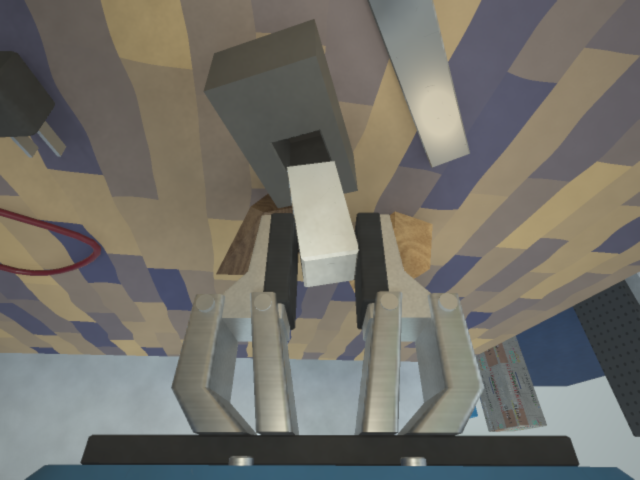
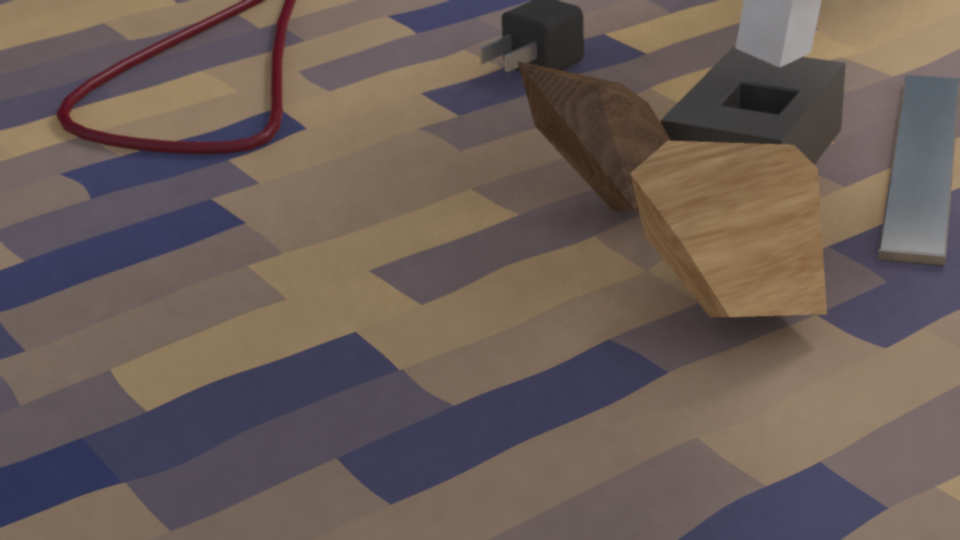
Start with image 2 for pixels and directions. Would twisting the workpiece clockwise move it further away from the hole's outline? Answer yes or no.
Yes
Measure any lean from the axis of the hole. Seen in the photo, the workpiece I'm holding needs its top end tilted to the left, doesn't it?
Yes
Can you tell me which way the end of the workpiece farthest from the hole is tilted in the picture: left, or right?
Right
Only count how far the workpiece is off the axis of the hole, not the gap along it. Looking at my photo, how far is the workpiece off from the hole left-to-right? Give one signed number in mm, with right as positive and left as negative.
+3.8 mm
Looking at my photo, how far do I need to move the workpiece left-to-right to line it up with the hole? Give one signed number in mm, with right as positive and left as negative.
-3.8 mm
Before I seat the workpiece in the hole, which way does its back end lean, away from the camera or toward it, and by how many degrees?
Toward the camera, by 2 degrees.
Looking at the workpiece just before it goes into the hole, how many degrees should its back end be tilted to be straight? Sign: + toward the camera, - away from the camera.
-2°
